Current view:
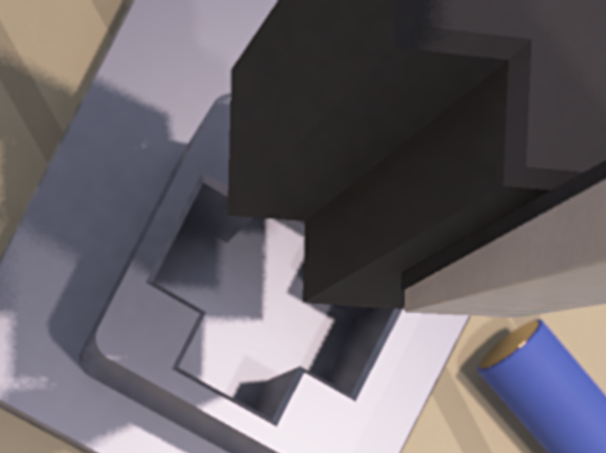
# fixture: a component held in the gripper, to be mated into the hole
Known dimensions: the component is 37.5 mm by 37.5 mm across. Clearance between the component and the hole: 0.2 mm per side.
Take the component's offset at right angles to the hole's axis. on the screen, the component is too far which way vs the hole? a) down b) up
b
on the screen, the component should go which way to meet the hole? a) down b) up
a
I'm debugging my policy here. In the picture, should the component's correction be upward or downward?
Downward
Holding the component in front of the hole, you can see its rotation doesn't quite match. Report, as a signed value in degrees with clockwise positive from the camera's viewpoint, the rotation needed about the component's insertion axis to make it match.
+26 degrees
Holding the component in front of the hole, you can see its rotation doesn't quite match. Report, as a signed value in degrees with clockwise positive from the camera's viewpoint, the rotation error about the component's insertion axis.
-26 degrees
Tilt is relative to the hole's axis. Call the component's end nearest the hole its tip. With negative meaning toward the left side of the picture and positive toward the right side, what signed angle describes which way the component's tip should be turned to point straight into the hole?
+2°
